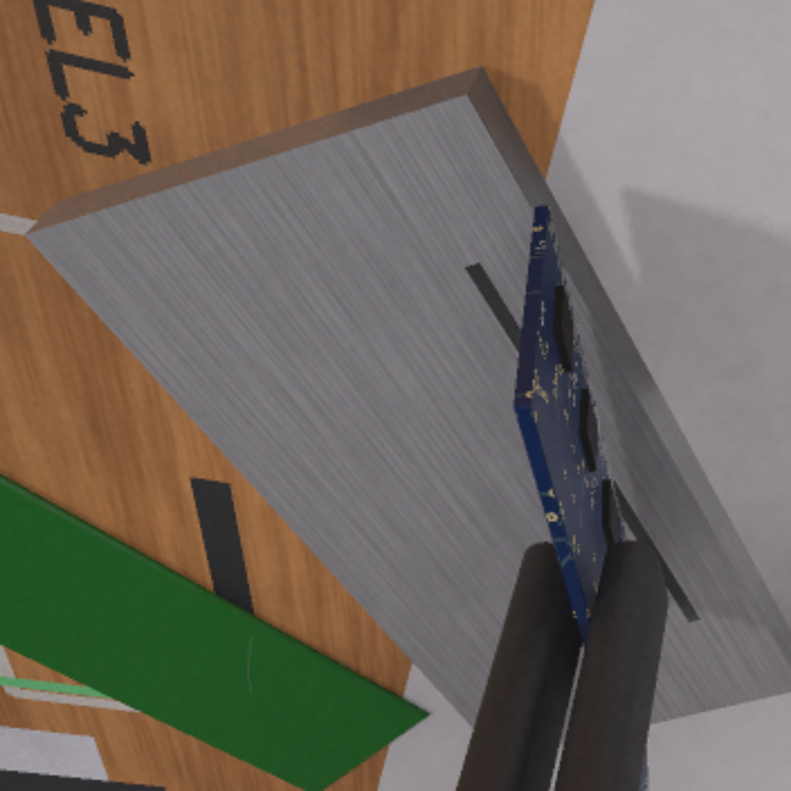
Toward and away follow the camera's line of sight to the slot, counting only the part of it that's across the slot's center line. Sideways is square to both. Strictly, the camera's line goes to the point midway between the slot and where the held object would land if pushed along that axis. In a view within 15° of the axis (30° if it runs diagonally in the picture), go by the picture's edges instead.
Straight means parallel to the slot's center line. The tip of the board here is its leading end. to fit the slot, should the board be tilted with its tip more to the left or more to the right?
right
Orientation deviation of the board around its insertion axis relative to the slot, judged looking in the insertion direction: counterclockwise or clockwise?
clockwise
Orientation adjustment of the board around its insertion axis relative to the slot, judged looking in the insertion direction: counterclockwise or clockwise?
counterclockwise
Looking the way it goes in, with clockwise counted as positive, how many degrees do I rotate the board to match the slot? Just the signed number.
-16
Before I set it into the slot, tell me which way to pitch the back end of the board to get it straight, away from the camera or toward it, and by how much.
Away from the camera by 4°
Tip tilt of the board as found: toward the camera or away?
As found, the tip is tilted 4° away from the camera.
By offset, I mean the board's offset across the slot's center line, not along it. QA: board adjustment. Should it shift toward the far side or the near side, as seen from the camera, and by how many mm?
Far side, 8 mm
